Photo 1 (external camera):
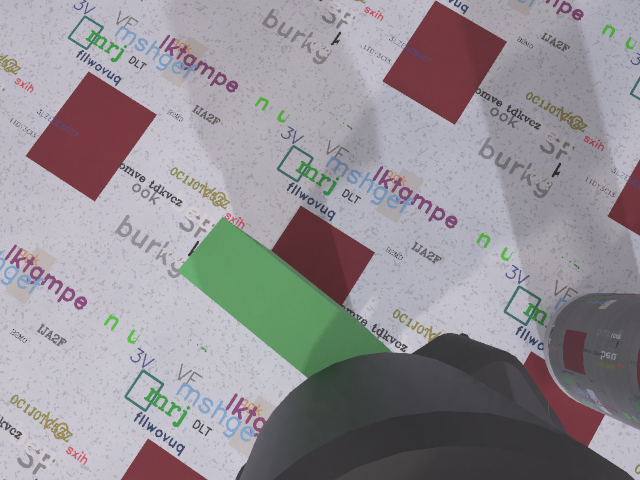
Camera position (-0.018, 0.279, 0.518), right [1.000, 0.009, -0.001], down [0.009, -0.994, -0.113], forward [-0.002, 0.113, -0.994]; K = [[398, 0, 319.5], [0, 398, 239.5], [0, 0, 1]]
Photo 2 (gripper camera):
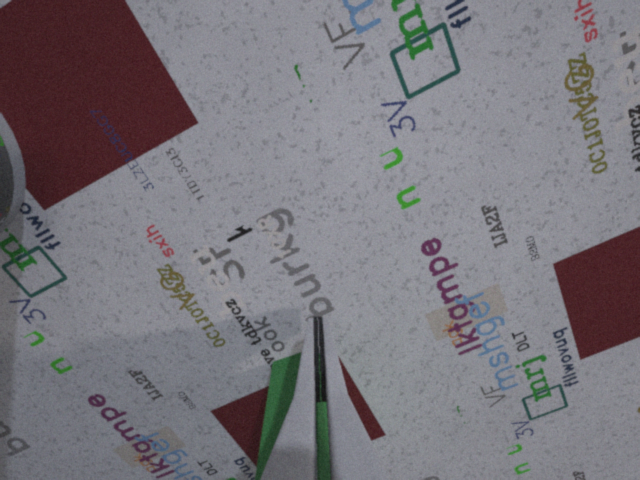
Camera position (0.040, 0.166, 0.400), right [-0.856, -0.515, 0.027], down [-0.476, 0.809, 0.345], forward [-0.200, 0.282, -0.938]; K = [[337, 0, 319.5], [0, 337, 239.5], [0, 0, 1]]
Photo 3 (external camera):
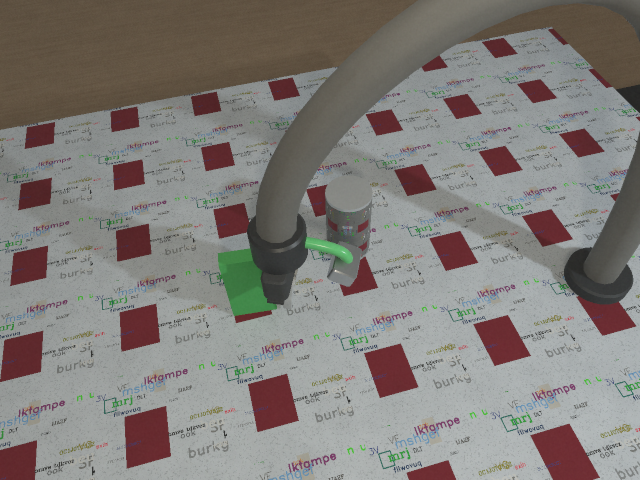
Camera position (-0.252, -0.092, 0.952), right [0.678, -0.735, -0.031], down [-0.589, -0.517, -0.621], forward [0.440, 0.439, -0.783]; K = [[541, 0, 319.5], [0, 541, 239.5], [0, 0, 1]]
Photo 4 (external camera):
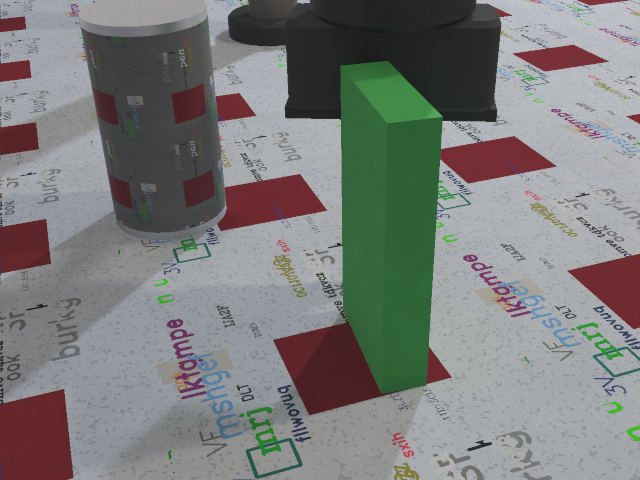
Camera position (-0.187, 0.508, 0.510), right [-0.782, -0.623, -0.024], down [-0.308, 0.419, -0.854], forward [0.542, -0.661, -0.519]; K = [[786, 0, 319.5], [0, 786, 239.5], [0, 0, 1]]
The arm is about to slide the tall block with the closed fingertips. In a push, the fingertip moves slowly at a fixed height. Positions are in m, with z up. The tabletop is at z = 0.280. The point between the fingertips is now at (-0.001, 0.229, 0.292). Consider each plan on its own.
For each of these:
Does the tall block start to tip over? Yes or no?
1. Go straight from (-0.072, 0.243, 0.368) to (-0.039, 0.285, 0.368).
Yes
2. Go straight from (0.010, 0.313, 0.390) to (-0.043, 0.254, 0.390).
Yes
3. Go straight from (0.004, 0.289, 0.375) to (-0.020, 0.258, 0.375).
Yes
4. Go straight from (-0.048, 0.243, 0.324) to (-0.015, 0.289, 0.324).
Yes
